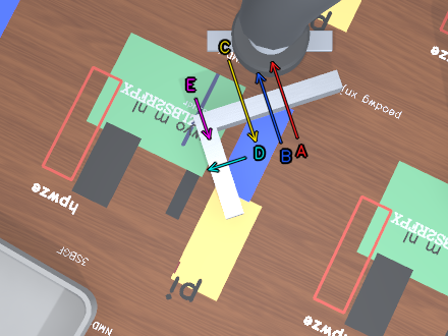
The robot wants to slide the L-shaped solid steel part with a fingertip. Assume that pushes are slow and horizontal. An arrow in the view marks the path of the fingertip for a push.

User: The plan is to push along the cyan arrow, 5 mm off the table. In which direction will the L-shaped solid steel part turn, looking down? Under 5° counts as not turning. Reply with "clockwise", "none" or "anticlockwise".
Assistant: clockwise
